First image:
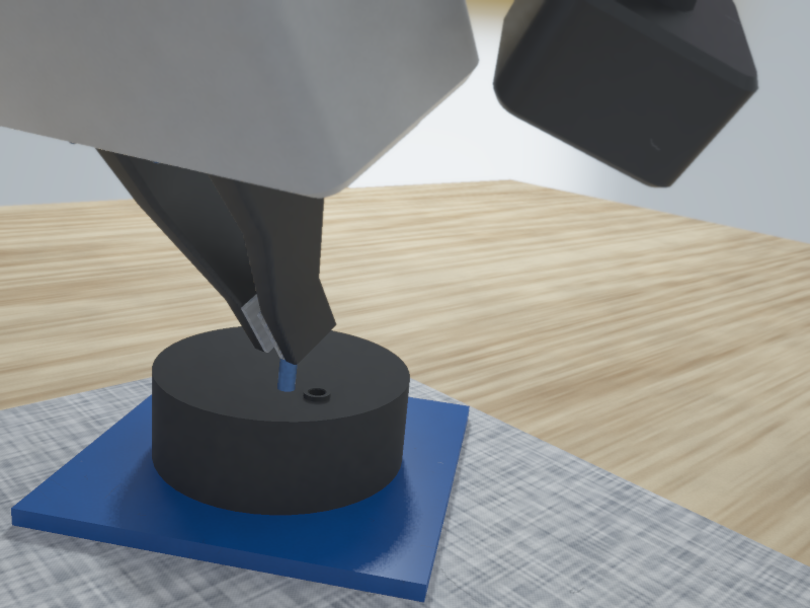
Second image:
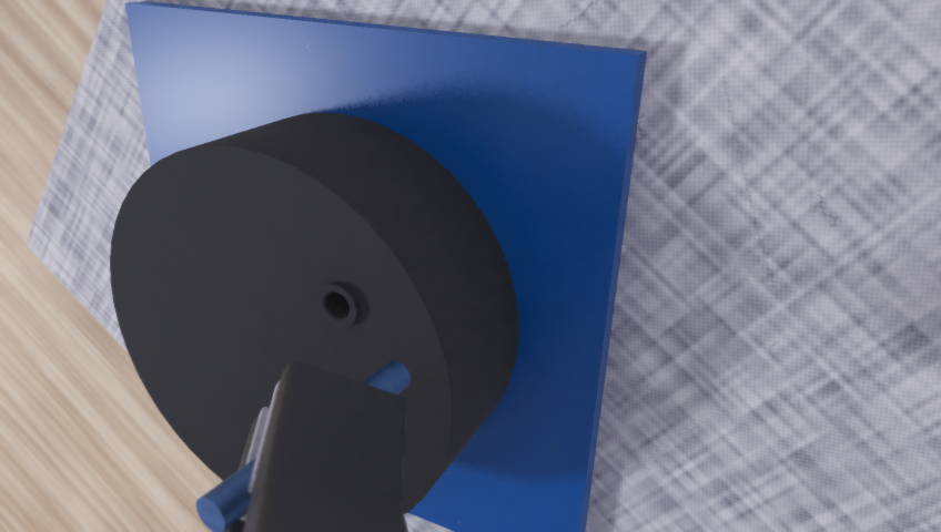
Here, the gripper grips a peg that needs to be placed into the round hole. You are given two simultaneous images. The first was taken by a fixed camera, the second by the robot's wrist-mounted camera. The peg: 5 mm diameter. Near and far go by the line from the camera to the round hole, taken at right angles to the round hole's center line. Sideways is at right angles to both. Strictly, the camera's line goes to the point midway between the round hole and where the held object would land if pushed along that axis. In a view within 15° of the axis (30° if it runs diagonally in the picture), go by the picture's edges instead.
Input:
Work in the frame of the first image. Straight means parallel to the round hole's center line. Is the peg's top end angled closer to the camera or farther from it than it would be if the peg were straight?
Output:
It's angled farther from the camera.

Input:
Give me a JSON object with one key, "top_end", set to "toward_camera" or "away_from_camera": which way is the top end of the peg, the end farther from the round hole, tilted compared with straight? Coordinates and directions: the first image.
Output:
{"top_end": "away_from_camera"}

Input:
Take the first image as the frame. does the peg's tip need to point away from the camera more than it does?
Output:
yes

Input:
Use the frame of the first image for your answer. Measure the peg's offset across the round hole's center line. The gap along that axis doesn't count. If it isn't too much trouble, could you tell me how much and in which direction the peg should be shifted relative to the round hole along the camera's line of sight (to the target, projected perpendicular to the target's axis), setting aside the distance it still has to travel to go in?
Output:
15 mm away from the camera

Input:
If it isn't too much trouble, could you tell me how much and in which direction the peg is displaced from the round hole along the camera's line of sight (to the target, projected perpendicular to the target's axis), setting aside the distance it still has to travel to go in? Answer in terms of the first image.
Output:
15 mm toward the camera

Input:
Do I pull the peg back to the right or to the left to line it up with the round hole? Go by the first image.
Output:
right

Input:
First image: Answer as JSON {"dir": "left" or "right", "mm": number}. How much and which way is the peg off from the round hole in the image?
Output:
{"dir": "left", "mm": 9}
